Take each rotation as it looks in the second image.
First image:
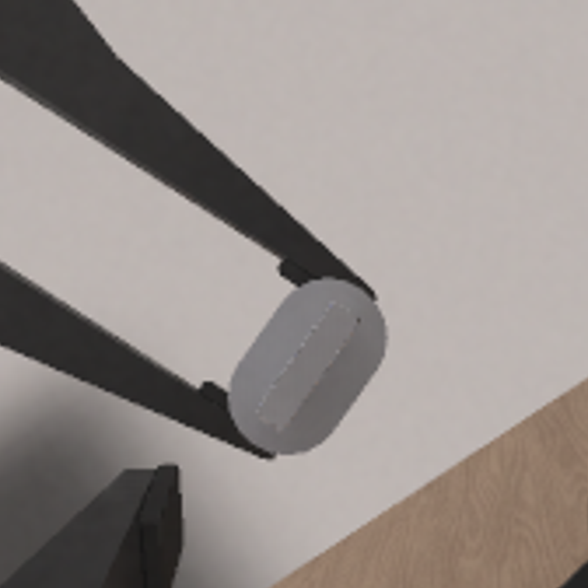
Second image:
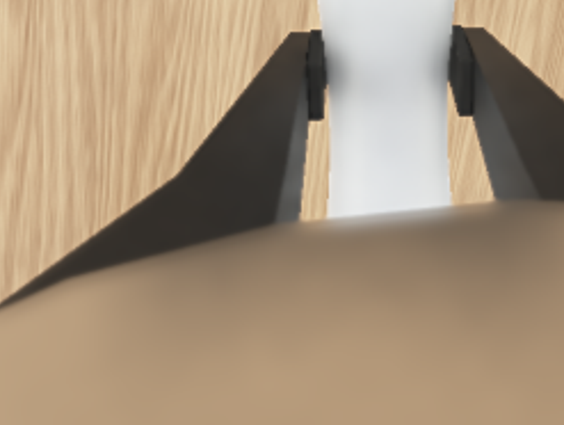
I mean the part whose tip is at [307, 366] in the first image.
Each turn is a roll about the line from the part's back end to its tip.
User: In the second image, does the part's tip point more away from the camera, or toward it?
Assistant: Away
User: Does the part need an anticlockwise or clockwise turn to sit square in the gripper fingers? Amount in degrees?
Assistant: 3° clockwise
